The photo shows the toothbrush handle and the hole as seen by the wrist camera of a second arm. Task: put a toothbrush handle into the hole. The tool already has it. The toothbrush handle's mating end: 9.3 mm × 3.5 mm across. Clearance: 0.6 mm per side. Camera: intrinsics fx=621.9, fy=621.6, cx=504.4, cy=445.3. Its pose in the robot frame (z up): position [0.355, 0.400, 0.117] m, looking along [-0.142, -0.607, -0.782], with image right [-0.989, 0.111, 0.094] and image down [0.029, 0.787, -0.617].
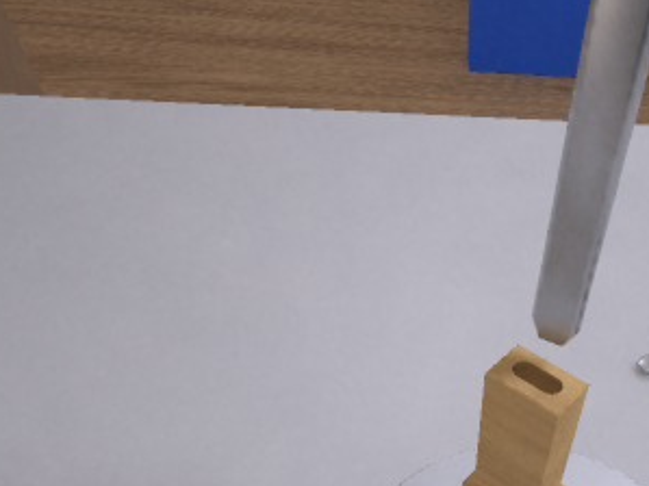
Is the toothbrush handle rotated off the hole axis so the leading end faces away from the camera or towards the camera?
Towards
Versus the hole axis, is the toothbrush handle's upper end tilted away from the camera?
Yes
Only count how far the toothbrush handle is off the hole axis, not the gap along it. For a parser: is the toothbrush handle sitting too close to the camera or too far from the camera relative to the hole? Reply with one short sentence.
It is too far from the camera.
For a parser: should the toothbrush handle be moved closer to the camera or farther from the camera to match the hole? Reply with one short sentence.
It should be moved closer to the camera.
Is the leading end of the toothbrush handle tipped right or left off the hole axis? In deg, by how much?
Left, 0.9 degrees
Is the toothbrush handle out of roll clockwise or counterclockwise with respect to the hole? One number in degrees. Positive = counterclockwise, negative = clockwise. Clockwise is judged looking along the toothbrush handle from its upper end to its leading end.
11.8
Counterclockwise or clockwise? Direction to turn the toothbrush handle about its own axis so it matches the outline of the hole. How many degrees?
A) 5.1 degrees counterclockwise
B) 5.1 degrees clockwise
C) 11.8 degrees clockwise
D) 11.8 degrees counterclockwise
C
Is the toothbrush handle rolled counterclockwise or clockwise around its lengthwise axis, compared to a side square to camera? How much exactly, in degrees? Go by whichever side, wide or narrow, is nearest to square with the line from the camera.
Clockwise, 13.4 degrees
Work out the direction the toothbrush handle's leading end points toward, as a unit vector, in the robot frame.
[0.03, 0.06, -1.00]
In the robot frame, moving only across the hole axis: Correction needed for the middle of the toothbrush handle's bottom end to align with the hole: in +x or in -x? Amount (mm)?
+x, 2.7 mm
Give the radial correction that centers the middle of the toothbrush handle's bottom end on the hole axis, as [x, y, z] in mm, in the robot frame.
[2.7, 4.6, 0.0]
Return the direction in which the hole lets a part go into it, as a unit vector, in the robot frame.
[0.00, 0.00, -1.00]
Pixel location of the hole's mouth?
(537, 377)
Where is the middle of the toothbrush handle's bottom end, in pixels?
(552, 339)
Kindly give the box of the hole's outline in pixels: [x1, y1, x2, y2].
[512, 361, 562, 394]
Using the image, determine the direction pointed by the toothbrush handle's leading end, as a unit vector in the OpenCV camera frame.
[-0.12, 0.66, 0.74]
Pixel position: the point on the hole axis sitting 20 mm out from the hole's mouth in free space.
(554, 291)
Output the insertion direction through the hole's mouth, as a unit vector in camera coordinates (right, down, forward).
[-0.09, 0.62, 0.78]
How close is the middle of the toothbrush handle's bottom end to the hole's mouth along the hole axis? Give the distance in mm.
5.4 mm
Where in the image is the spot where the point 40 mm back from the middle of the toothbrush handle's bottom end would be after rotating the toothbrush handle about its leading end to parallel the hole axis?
(597, 117)
